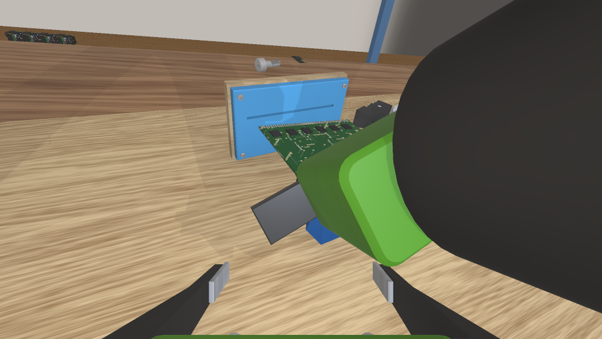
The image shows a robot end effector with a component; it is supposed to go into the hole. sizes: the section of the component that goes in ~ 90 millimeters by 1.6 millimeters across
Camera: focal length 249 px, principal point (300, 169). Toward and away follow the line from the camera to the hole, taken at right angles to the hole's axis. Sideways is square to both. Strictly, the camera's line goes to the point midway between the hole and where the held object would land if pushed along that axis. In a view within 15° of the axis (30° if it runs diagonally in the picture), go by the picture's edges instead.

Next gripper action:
Roll the component 5 degrees counterclockwise, as seen from its tail end. Then guide it straight in.
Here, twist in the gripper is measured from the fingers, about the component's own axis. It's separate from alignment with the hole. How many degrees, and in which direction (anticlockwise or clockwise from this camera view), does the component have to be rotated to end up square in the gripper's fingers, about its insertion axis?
24°, anticlockwise
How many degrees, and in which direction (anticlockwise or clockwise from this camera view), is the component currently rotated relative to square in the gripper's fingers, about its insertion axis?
24°, clockwise
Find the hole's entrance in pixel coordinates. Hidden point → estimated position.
(293, 111)
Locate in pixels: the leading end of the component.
(307, 123)
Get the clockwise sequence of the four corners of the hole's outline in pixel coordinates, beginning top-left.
(248, 116), (332, 104), (332, 106), (248, 119)
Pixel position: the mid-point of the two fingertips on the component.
(324, 161)
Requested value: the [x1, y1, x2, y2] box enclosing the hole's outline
[248, 104, 332, 119]
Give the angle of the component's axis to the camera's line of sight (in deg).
43
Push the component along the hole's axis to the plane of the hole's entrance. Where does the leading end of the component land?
(294, 111)
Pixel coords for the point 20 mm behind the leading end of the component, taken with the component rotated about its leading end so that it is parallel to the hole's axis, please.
(319, 134)
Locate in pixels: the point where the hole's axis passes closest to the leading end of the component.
(306, 123)
